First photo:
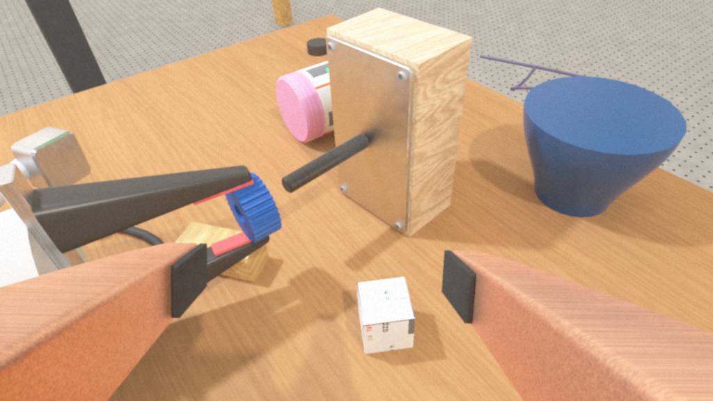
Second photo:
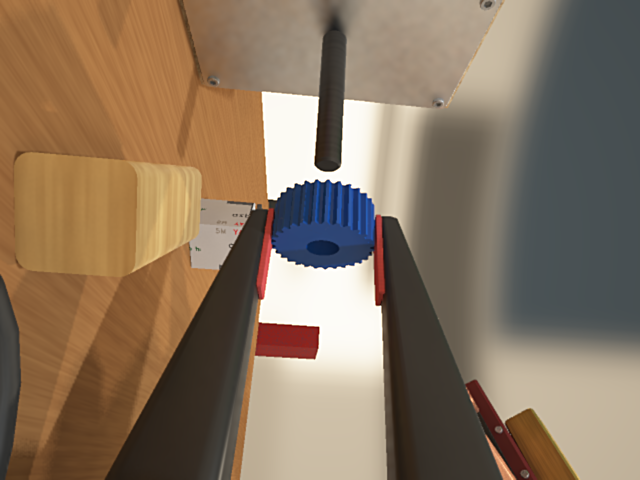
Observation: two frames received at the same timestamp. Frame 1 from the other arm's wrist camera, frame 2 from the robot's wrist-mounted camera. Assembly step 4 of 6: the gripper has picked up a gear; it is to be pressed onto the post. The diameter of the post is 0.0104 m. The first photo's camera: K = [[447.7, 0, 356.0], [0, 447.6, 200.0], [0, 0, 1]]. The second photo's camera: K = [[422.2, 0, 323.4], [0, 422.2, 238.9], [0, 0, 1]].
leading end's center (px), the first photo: (265, 201)
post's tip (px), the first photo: (285, 186)
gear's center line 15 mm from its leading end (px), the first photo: (241, 213)
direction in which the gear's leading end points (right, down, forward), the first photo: [0.80, -0.44, 0.42]
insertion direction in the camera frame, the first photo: [0.73, -0.49, 0.49]
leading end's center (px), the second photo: (325, 208)
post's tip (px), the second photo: (327, 166)
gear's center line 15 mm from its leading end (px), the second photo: (322, 245)
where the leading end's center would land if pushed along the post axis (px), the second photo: (327, 170)
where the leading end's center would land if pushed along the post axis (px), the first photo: (288, 187)

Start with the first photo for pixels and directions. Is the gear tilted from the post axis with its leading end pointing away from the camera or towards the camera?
towards

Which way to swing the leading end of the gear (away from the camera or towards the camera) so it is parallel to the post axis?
away

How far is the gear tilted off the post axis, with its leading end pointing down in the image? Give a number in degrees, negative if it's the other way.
4.1

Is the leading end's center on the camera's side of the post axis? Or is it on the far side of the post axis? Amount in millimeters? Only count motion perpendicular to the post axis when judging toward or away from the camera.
camera's side, 1.8 mm

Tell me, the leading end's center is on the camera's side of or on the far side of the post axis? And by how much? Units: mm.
camera's side, 1.8 mm
